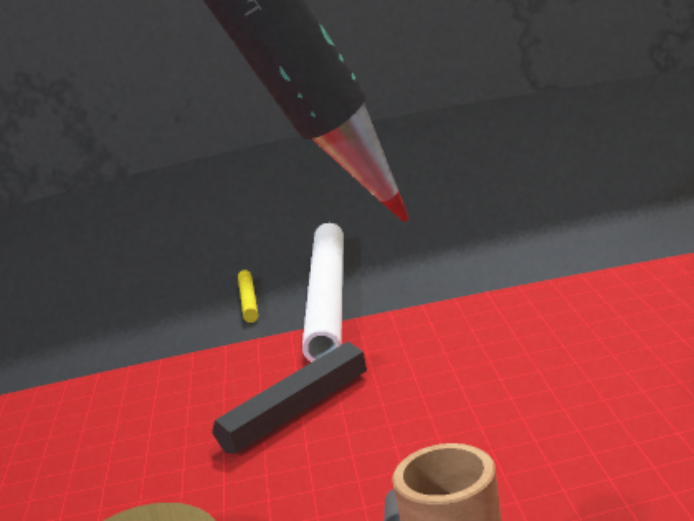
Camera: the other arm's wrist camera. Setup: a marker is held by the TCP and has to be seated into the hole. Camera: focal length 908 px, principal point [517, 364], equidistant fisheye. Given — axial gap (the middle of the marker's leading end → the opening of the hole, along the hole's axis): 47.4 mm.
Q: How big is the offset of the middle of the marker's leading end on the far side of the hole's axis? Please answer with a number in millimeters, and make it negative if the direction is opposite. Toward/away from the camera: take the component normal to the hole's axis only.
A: 0.7
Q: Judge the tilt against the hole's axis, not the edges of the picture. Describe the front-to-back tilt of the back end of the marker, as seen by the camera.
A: Leaning toward the camera
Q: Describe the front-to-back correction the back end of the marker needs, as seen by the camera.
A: Leaning away from the camera
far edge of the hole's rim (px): [439, 449]
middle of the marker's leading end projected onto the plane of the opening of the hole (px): [443, 468]
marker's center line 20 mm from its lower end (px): [338, 122]
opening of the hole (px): [443, 471]
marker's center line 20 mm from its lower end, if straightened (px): [388, 94]
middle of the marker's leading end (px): [405, 219]
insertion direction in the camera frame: [0.09, 0.88, 0.48]
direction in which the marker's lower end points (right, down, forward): [0.42, 0.62, 0.66]
